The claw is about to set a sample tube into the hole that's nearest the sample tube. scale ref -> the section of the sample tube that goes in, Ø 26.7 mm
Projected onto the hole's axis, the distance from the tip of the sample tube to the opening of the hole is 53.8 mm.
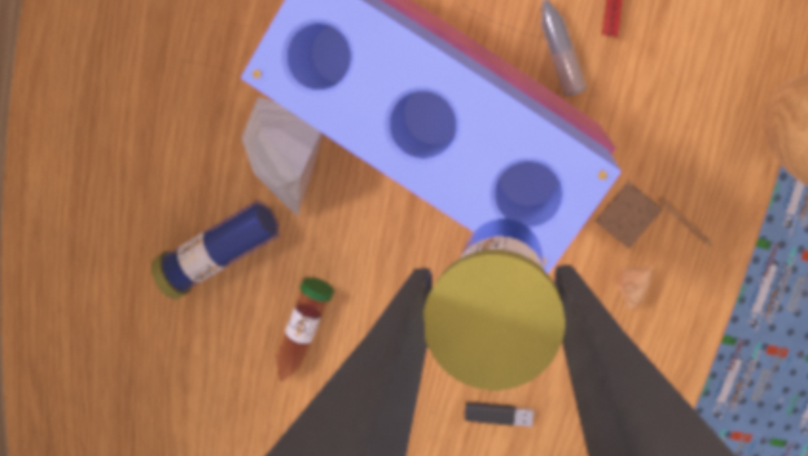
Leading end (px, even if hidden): (503, 256)
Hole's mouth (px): (528, 195)
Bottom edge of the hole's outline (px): (528, 228)
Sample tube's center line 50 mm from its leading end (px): (498, 288)
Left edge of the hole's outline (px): (494, 195)
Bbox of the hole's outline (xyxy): [494, 161, 562, 228]
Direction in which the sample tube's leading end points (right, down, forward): [0.06, -0.08, 1.00]
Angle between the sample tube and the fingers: 5 deg
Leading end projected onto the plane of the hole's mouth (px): (508, 216)
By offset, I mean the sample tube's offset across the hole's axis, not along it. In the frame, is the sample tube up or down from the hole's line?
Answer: It's down from the line in the frame.
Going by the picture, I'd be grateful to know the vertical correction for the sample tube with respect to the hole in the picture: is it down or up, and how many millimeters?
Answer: Up, 9.1 mm
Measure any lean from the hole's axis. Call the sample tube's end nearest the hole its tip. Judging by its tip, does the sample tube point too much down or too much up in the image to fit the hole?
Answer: down
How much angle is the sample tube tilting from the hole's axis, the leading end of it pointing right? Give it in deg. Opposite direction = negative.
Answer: -1
